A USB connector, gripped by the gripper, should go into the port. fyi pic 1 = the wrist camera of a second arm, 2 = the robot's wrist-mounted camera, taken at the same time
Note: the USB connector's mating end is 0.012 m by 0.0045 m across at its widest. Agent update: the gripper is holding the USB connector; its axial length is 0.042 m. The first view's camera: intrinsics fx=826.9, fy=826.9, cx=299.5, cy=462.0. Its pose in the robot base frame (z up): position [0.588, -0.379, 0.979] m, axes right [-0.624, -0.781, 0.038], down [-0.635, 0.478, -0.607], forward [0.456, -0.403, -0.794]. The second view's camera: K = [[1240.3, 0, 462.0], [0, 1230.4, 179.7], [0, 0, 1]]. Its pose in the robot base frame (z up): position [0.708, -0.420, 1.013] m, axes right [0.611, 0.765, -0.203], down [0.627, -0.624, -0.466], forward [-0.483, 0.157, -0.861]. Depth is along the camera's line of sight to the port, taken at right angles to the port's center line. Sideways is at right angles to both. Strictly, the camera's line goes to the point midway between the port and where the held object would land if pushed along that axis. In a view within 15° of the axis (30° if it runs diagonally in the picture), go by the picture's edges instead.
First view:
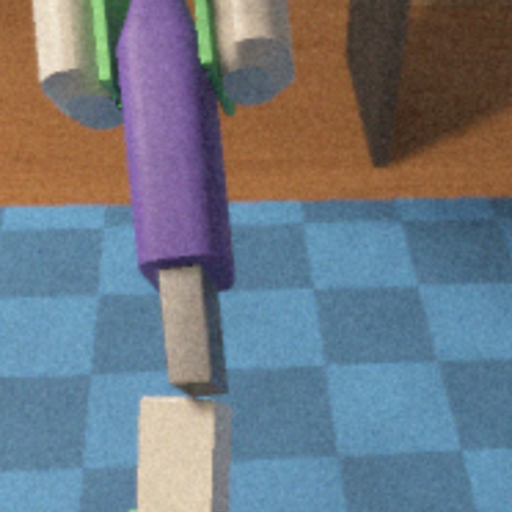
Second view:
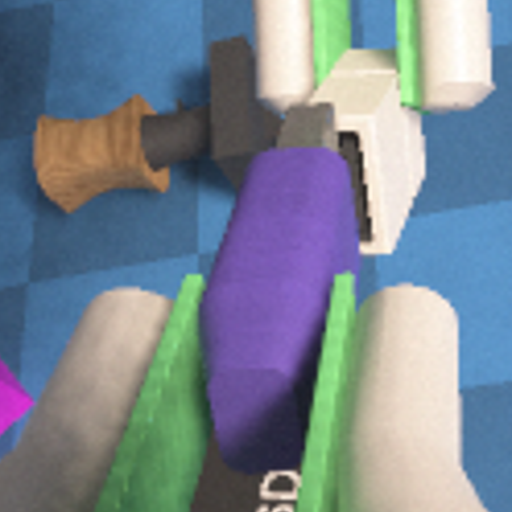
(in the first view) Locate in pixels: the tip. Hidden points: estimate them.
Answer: (200, 389)

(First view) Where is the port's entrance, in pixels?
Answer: (189, 401)

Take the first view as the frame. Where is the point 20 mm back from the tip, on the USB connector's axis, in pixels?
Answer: (182, 208)

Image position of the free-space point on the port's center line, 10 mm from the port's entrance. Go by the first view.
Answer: (192, 312)

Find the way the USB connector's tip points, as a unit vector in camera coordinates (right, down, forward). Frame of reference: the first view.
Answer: [0.10, 0.99, -0.04]

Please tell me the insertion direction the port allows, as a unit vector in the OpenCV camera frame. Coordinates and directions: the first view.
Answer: [-0.03, 1.00, 0.02]

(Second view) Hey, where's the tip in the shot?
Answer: (318, 159)

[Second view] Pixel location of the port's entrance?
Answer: (343, 189)

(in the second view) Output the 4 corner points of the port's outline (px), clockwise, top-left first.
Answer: (312, 132), (359, 131), (374, 243), (328, 244)

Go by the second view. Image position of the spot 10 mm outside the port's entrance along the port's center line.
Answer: (319, 232)

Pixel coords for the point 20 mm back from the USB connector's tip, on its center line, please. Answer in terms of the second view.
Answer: (294, 261)

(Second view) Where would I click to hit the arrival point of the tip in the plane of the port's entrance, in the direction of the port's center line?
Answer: (321, 155)

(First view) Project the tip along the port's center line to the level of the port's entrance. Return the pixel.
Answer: (200, 400)

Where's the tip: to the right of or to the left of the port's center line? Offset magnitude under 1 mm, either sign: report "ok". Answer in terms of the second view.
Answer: left

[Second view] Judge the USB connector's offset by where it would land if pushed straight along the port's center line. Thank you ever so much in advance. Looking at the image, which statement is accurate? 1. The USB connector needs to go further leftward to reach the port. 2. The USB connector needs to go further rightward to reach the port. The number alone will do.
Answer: 2

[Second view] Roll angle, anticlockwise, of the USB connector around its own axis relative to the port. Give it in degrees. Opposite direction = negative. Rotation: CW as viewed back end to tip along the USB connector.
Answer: -0.6

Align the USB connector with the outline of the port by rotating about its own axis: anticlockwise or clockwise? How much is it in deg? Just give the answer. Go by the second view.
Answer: anticlockwise, 0.6°

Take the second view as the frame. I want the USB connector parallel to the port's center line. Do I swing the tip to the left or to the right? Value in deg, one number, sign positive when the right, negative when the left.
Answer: 8.2

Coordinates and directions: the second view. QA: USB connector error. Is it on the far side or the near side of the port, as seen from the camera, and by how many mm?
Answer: Near side, 2.0 mm

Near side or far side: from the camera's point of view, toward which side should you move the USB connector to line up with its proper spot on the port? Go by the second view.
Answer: Far side

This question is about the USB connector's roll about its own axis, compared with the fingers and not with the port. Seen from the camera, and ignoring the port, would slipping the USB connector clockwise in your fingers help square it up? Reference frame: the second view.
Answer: Yes

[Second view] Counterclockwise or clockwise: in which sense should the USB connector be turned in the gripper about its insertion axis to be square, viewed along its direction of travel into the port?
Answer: Clockwise
